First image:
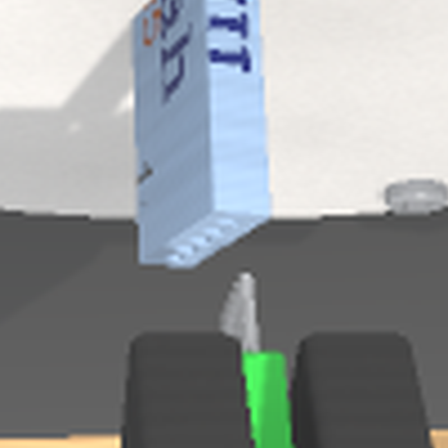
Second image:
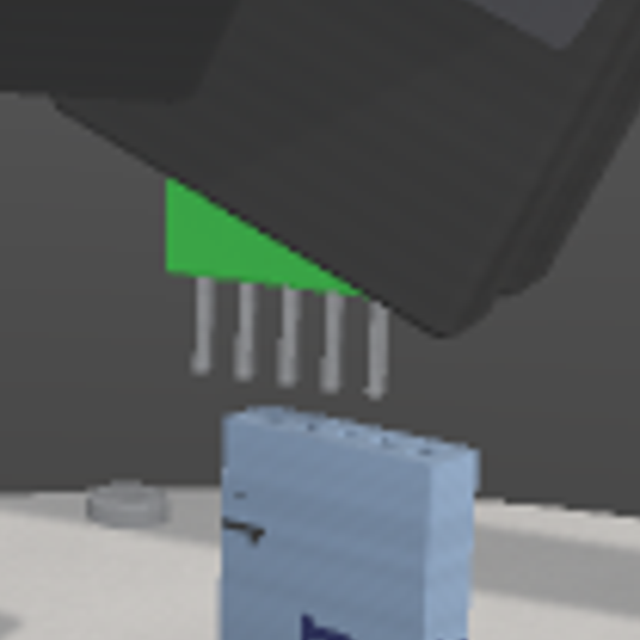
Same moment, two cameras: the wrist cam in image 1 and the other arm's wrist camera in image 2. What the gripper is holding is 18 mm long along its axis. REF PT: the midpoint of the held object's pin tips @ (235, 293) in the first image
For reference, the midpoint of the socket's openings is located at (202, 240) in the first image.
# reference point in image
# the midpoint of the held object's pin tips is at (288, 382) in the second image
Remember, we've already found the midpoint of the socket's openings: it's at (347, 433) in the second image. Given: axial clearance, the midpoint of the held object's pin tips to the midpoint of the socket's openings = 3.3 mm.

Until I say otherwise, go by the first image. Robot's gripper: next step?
Tilt the held object's back end 2° to the left, pivoting on its leading end. Turn it 17° clockwise, as seen from its back end. Move the held object 2.2 mm to the left and 3.0 mm nearer to the camera. Then guide it straight in.
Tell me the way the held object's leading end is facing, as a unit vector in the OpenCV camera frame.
[-0.03, -0.92, 0.39]
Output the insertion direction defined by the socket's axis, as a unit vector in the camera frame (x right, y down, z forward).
[0.01, -0.93, 0.37]
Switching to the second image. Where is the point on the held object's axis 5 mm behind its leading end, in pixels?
(292, 295)
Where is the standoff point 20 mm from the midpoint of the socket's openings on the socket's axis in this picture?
(361, 81)
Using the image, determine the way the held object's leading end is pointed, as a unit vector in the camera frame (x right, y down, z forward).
[0.01, 0.96, 0.27]
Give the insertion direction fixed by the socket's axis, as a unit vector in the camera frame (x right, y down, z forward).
[0.00, 0.97, 0.23]
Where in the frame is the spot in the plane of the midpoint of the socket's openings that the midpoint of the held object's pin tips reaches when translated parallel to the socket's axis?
(286, 438)
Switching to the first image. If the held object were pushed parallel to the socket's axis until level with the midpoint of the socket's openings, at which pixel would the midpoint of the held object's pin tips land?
(233, 250)
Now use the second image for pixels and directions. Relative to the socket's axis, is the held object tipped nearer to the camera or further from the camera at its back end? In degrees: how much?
nearer, 2°
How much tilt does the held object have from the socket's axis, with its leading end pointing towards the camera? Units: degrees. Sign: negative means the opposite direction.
-2
